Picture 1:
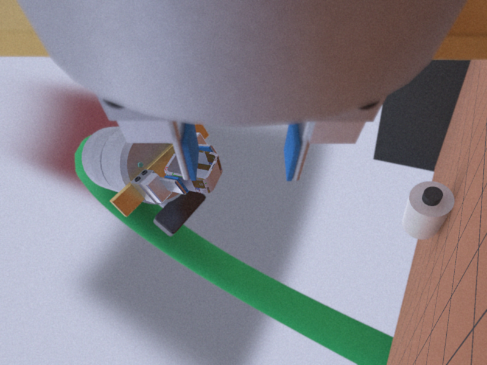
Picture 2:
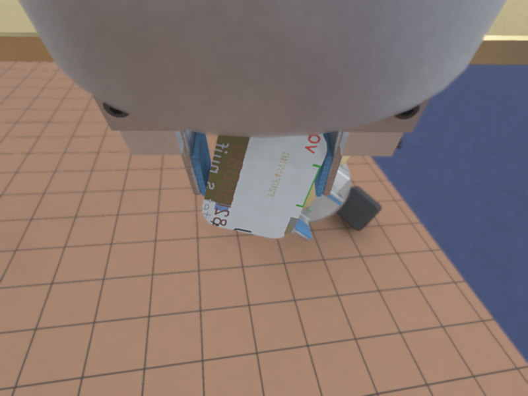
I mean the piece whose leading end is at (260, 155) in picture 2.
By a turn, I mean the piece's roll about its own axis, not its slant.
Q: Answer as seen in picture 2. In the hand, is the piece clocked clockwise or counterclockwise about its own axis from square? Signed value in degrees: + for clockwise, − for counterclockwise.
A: 15.4

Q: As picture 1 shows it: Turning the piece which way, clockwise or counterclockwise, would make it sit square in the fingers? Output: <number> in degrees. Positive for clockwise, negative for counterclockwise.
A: 15.4

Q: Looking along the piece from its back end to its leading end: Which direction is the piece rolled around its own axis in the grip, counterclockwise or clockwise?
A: Clockwise

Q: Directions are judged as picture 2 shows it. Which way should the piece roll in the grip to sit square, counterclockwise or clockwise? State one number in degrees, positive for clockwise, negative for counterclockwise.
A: -15.4
